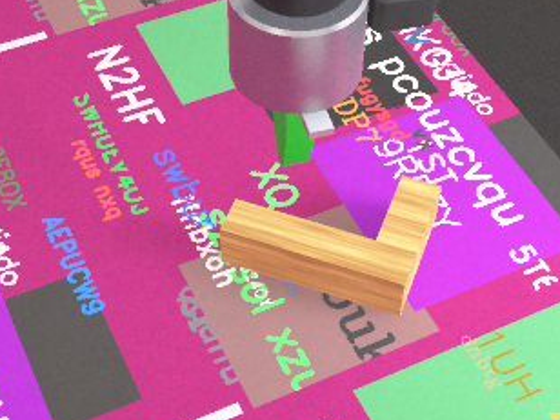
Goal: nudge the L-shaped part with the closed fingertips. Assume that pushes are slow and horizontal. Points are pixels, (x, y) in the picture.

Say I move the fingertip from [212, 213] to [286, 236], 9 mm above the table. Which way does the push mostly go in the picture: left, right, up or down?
right

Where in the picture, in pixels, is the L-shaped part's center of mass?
[346, 247]

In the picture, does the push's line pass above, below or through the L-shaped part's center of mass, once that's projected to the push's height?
Through it

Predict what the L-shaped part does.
It slides along with almost no turn.
